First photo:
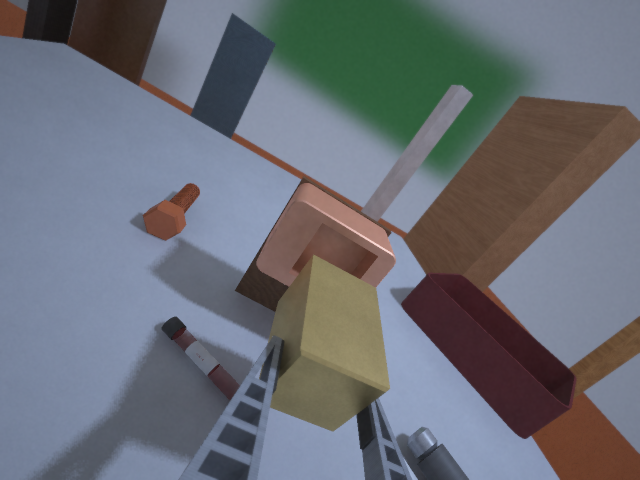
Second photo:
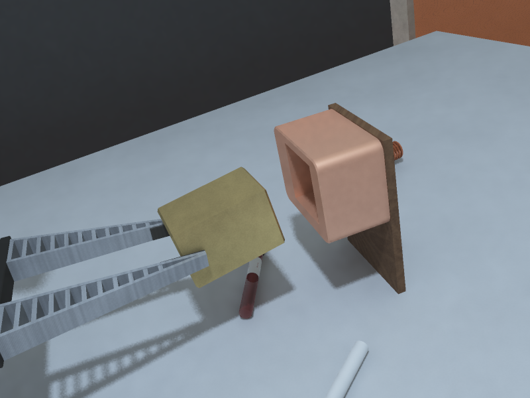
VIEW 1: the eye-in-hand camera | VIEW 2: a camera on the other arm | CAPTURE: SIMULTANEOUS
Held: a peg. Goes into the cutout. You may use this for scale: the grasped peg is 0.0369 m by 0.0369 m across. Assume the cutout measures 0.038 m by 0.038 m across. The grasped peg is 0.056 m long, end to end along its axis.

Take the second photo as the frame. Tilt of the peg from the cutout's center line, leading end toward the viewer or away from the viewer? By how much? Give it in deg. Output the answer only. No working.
0°
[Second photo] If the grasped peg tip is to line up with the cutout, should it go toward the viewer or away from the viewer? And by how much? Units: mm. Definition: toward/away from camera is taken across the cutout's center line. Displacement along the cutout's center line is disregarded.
Toward, 3 mm
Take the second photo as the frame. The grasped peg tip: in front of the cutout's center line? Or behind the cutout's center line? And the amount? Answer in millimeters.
Behind, 3 mm
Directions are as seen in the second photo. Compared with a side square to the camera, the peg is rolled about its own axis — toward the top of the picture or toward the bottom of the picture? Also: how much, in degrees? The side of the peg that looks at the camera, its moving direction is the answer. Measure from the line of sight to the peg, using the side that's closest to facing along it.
Down, 31°
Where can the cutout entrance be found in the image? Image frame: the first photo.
x=332, y=264
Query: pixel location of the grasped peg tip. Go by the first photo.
x=325, y=293
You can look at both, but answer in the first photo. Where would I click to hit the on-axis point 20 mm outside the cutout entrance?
x=332, y=282
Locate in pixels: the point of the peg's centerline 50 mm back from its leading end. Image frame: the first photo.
x=320, y=381
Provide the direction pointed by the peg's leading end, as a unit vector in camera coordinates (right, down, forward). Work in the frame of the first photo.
[0.06, -0.53, 0.84]
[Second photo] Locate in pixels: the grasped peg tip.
x=264, y=203
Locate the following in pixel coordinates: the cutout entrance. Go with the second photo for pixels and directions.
x=301, y=183
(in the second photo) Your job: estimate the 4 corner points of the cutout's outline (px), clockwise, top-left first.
x=284, y=142, x=309, y=165, x=319, y=224, x=295, y=197
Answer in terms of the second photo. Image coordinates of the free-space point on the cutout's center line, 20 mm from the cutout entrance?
x=269, y=193
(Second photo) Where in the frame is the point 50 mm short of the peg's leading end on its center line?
x=186, y=243
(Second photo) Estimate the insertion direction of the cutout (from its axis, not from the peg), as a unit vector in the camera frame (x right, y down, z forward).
[0.93, -0.32, 0.19]
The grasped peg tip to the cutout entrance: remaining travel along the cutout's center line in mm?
24 mm
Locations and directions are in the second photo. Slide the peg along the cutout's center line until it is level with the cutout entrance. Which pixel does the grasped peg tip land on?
x=302, y=189
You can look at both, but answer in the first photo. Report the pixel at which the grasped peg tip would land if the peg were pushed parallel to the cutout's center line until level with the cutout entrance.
x=327, y=270
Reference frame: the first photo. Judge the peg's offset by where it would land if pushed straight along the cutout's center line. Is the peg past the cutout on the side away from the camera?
Yes
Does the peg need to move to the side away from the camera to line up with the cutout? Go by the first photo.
No
